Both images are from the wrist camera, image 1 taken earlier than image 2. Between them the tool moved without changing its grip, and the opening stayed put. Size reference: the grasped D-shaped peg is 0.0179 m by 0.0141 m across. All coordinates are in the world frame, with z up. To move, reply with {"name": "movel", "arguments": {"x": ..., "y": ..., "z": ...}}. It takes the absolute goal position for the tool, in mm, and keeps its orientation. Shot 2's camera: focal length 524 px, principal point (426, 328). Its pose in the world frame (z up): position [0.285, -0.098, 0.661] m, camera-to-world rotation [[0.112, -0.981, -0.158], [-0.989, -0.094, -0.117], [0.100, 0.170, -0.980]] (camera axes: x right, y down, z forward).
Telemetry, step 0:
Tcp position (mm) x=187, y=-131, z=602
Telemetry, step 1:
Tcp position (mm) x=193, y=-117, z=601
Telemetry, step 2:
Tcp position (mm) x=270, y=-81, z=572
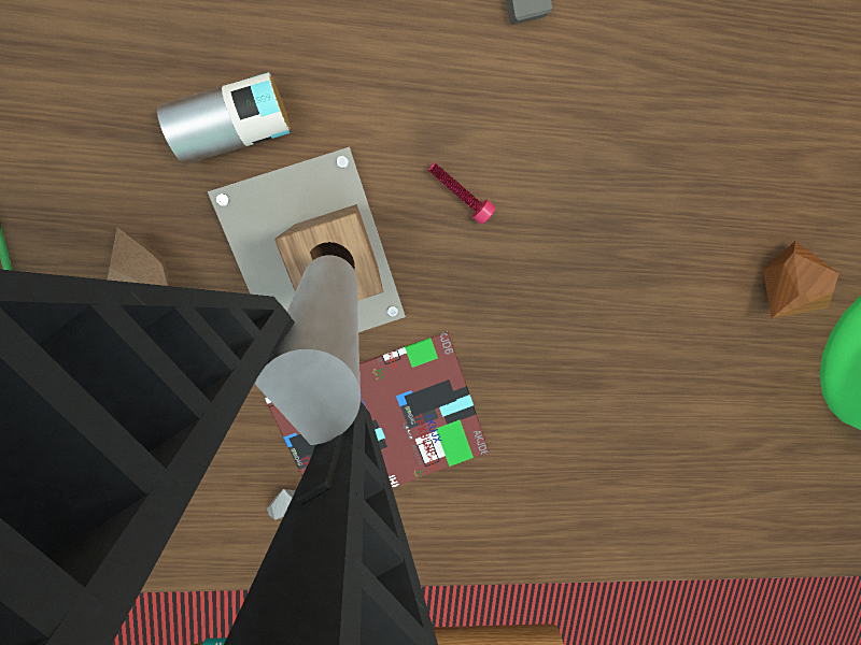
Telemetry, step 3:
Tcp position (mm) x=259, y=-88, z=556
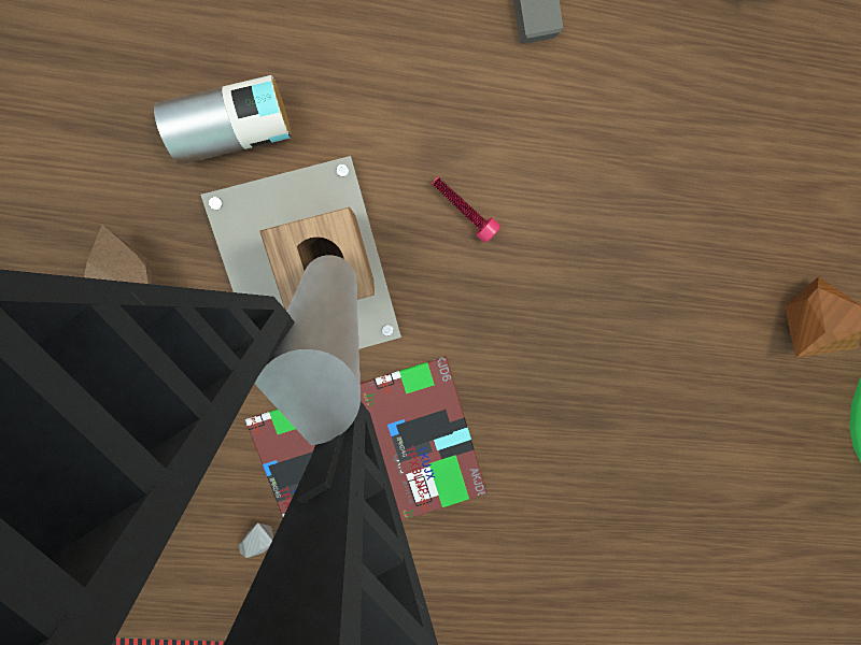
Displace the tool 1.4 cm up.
{"name": "movel", "arguments": {"x": 259, "y": -88, "z": 570}}
